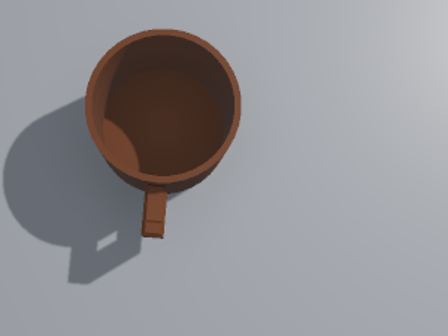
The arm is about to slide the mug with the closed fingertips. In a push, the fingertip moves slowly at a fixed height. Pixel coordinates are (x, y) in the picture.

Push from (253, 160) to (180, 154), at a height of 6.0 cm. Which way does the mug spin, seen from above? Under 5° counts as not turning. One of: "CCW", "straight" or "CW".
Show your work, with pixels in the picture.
In the picture, it goes mostly left.
The center of mass is at (162, 129). Projected to the push's height, it's at (162, 121).
The push's line passes below the center of mass.
Pushing left, below the center of mass, turns it clockwise.
Answer: CW
